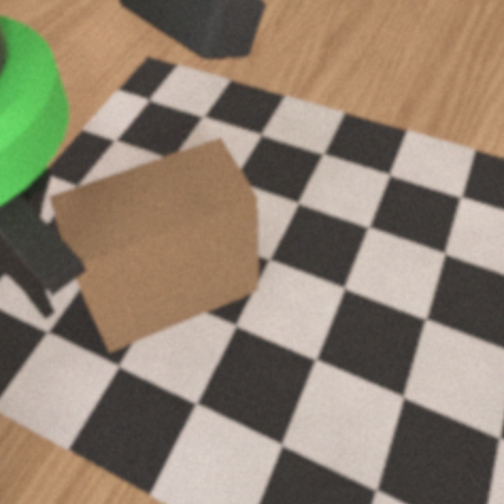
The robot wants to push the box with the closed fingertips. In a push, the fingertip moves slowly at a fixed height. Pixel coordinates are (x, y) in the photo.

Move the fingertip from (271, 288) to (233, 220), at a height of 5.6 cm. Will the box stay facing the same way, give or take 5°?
No
